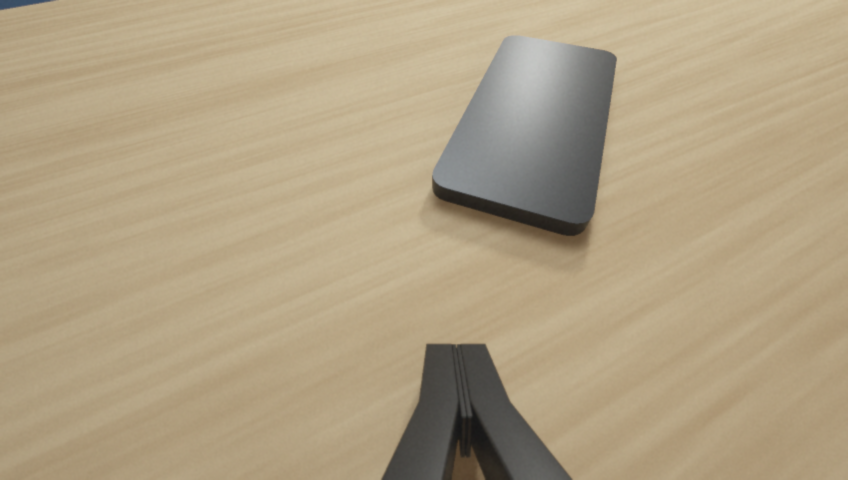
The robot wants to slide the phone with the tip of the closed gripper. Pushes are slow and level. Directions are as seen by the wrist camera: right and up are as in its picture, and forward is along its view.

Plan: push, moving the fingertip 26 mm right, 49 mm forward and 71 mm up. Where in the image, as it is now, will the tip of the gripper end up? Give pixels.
[499, 182]

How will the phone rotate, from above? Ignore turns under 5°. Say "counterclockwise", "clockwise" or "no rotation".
no rotation
